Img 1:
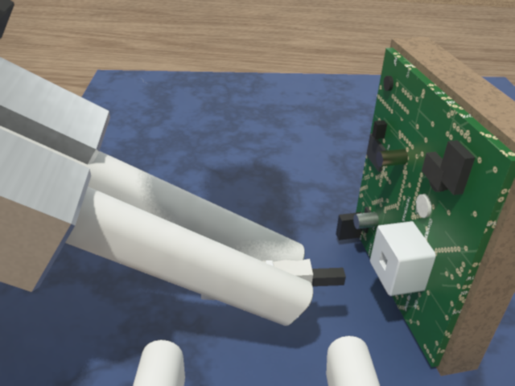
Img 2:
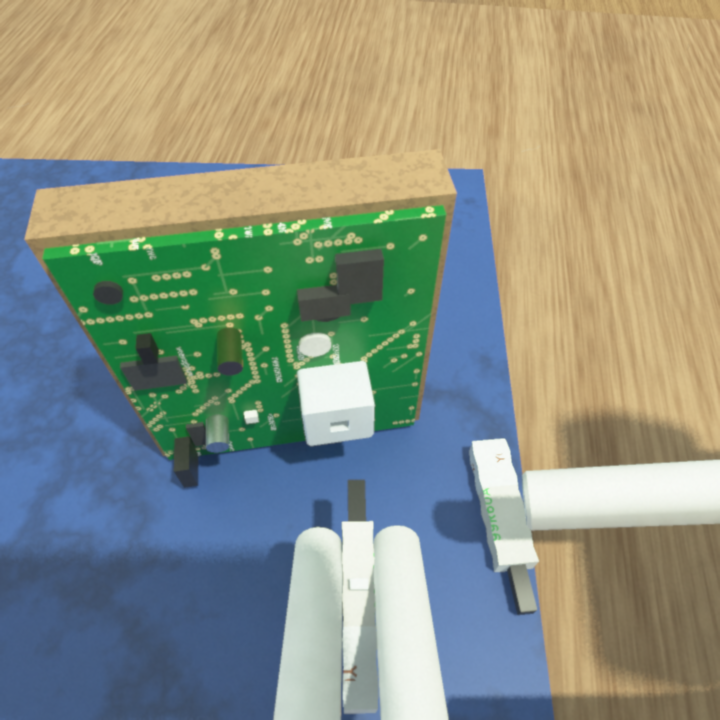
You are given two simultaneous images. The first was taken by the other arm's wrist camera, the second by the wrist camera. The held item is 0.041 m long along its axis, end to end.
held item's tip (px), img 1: [343, 276]
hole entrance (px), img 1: [383, 260]
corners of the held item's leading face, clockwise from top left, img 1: [343, 267], [346, 276], [344, 285], [341, 276]
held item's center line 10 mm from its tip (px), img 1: [309, 277]
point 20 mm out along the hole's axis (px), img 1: [318, 269]
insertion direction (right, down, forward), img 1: [0.98, -0.11, 0.18]
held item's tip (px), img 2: [356, 482]
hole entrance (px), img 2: [339, 426]
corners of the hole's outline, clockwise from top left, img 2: [330, 423], [348, 420], [348, 429], [330, 431]
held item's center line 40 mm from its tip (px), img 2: [360, 704]
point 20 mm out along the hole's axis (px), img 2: [353, 514]
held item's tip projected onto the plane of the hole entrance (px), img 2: [347, 430]
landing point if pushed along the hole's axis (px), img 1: [384, 270]

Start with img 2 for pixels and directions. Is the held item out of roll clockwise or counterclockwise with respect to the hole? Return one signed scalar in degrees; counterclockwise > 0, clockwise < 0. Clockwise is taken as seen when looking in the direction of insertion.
-2

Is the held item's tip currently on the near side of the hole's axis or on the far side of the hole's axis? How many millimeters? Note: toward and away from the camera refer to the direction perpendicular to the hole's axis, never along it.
far side, 3 mm

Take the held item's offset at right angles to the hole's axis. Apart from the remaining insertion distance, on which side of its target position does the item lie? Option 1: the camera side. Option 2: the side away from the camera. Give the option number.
2

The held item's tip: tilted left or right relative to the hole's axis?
right

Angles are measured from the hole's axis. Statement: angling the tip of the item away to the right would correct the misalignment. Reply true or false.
false
